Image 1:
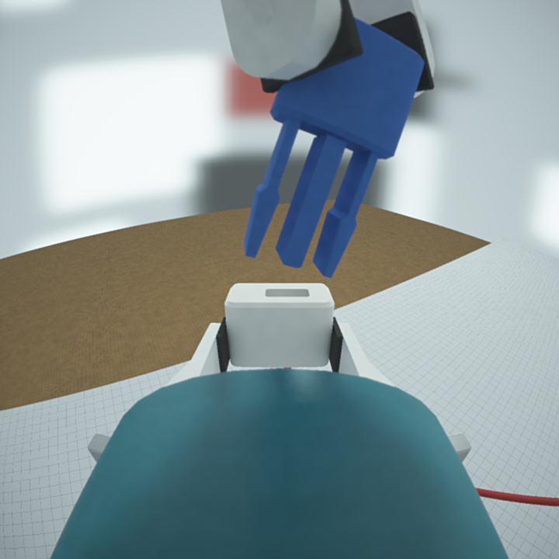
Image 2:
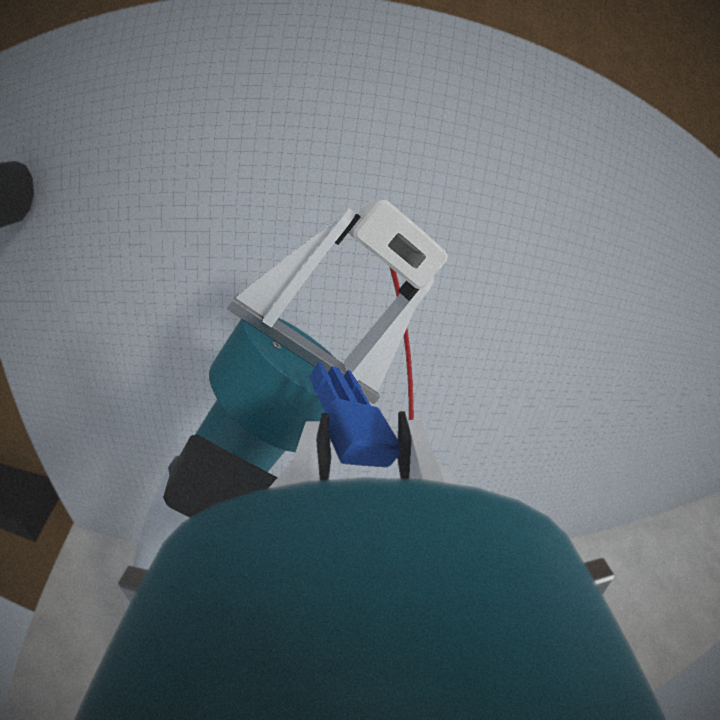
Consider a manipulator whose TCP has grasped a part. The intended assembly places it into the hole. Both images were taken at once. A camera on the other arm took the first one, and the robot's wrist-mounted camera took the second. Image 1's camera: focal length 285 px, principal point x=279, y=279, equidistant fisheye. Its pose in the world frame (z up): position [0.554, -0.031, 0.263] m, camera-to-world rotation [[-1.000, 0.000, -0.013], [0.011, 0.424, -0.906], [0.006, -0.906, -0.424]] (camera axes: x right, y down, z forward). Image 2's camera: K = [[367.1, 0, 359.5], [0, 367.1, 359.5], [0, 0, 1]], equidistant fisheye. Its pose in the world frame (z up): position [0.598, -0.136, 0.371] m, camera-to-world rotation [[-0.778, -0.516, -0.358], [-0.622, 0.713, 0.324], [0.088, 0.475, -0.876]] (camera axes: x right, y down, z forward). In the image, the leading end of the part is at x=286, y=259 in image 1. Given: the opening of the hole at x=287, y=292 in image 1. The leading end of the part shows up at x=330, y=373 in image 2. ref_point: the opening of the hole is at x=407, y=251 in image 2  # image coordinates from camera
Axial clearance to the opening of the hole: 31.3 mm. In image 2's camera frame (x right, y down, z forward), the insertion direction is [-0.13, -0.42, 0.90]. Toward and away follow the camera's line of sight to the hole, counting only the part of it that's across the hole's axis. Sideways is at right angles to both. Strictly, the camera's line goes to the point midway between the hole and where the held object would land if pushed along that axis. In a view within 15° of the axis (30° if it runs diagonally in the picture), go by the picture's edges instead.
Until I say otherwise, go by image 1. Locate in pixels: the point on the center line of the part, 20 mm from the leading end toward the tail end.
x=325, y=152

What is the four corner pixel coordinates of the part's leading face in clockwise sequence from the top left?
x=243, y=242, x=319, y=263, x=332, y=278, x=245, y=255

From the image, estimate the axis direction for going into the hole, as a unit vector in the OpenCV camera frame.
[0.00, 0.93, 0.36]

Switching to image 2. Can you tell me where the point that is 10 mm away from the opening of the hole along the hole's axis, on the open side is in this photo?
x=413, y=254

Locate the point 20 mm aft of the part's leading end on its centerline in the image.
x=347, y=407

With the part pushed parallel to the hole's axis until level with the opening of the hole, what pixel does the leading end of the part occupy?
x=326, y=344

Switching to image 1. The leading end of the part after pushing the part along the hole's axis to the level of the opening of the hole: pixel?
x=285, y=391

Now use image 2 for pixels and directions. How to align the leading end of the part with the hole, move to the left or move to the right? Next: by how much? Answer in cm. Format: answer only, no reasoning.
5.36 cm right

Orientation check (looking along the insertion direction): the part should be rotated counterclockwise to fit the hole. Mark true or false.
False

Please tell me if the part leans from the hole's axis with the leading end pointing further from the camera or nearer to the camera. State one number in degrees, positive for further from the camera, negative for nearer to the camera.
-17

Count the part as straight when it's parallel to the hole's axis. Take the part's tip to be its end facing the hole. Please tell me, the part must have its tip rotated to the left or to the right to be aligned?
To the right.

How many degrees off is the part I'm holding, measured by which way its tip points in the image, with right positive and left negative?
-7°

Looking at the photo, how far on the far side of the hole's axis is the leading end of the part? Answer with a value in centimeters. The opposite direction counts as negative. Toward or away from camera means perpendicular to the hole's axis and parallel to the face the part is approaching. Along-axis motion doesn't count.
2.03

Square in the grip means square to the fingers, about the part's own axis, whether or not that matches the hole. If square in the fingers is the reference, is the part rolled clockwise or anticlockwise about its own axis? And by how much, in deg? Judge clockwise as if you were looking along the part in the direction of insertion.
34 deg clockwise

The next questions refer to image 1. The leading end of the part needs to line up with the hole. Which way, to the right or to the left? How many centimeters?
0.02 cm right

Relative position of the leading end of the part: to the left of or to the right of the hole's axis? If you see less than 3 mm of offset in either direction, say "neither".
neither
